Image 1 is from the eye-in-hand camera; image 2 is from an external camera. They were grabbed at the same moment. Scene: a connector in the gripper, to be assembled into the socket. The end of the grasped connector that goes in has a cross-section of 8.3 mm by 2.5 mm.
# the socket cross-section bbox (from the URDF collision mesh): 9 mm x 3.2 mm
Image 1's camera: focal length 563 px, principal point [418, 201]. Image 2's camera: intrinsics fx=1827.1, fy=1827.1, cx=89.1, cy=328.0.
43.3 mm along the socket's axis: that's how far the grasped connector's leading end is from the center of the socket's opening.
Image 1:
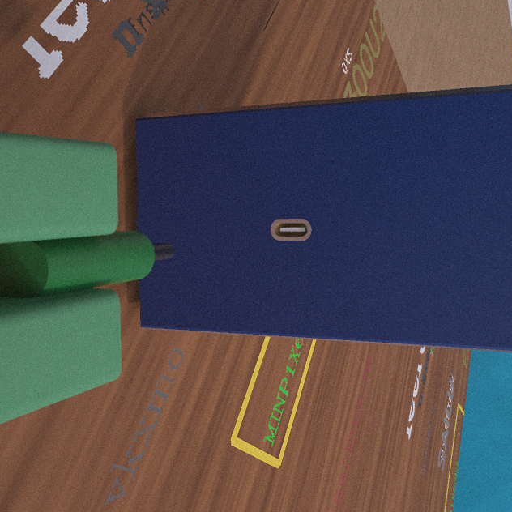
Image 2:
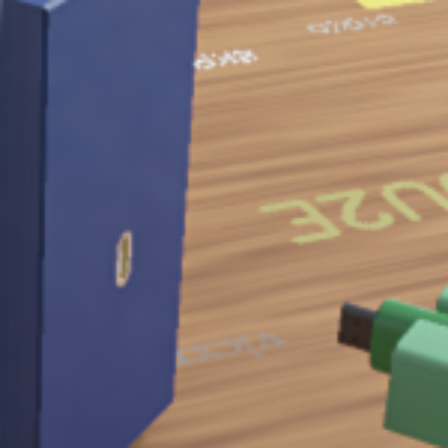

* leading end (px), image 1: [155, 250]
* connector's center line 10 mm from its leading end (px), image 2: [394, 338]
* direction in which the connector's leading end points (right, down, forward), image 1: [0.30, -0.01, 0.95]
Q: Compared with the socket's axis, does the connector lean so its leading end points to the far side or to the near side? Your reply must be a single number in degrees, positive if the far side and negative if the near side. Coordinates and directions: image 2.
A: 0
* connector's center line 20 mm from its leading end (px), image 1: [41, 264]
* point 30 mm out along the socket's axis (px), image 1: [207, 239]
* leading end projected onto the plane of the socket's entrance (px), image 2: [125, 256]
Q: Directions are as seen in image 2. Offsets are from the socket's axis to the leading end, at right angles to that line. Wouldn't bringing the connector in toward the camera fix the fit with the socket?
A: Yes
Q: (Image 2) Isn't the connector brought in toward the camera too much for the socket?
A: No
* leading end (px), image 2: [341, 322]
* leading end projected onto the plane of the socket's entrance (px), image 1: [291, 233]
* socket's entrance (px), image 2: [123, 259]
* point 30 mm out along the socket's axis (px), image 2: [270, 304]
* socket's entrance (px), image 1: [290, 229]
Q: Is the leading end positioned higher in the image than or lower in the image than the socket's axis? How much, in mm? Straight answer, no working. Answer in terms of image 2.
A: higher, 0.6 mm
